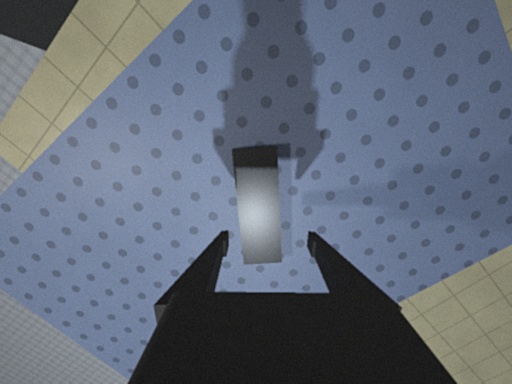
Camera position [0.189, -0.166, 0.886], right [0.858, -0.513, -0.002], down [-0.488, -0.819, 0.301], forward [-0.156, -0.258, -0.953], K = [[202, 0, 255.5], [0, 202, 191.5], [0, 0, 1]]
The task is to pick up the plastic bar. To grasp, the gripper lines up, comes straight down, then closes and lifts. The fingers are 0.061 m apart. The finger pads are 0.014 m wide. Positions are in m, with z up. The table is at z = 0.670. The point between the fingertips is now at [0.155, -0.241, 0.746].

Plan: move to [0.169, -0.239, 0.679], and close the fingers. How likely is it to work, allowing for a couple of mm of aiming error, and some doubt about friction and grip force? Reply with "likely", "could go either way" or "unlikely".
unlikely

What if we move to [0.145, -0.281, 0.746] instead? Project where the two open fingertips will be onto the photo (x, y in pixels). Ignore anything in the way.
[244, 279] and [317, 280]

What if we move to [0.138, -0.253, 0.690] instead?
[228, 225] and [285, 226]

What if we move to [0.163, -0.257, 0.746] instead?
[247, 247] and [324, 248]

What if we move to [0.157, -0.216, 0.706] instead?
[221, 194] and [286, 195]

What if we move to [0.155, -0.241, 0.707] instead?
[234, 216] and [297, 217]

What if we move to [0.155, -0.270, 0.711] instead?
[249, 241] and [311, 241]

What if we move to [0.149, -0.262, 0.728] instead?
[238, 247] and [306, 248]
